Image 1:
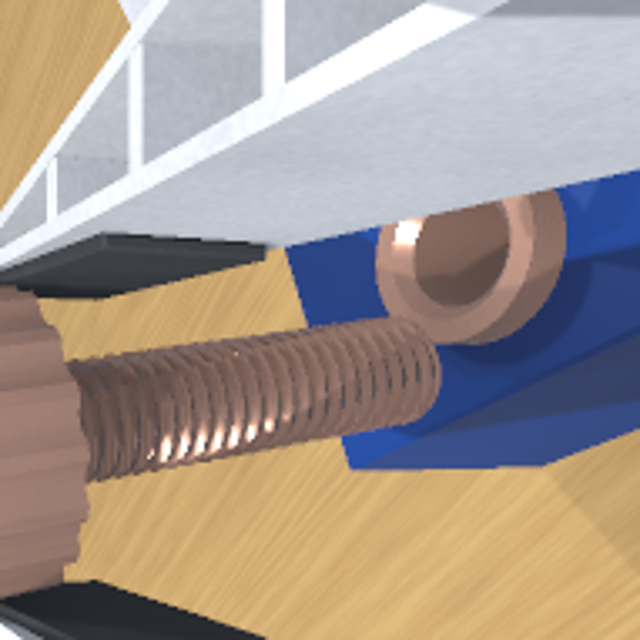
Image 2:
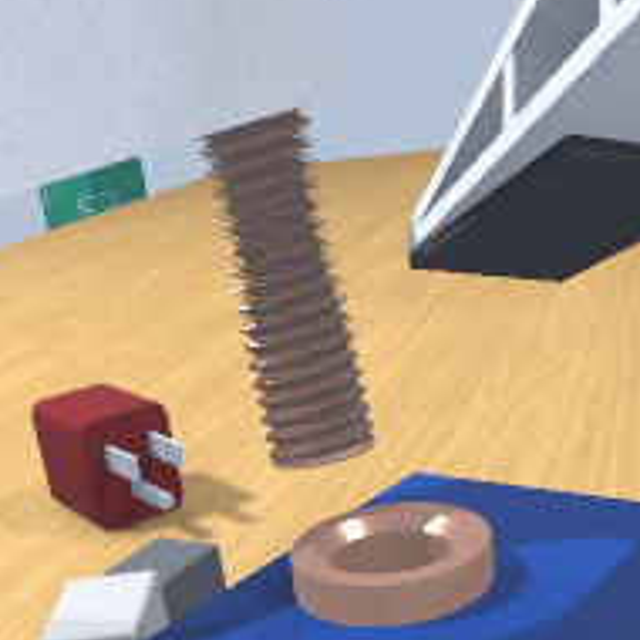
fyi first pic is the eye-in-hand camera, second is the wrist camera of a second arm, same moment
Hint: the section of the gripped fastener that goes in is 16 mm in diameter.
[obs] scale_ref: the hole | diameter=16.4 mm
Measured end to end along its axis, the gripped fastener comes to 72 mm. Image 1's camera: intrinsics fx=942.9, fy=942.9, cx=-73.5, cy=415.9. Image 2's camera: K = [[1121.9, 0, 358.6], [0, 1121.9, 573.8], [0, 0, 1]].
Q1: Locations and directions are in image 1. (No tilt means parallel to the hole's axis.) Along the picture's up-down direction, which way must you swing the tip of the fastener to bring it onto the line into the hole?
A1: Downward
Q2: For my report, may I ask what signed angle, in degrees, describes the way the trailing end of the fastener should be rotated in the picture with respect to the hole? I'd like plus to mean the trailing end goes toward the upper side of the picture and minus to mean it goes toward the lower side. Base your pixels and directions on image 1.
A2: +8.0°
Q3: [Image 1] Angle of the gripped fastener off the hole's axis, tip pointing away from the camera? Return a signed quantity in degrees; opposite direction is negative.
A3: 1.7
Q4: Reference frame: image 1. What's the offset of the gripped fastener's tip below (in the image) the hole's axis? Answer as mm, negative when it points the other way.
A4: 17
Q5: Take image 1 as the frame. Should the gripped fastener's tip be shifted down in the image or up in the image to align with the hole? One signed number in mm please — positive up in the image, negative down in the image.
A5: 17
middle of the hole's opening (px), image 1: (447, 249)
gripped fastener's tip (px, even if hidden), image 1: (397, 369)
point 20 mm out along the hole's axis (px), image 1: (334, 241)
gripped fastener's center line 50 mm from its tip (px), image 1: (89, 420)
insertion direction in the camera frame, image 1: [0.95, 0.00, 0.31]
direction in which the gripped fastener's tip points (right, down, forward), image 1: [0.94, -0.14, 0.32]
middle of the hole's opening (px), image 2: (389, 540)
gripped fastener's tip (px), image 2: (324, 454)
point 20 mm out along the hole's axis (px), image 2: (372, 396)
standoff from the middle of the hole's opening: 8 mm
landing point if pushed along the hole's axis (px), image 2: (331, 505)
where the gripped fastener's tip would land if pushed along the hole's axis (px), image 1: (440, 370)
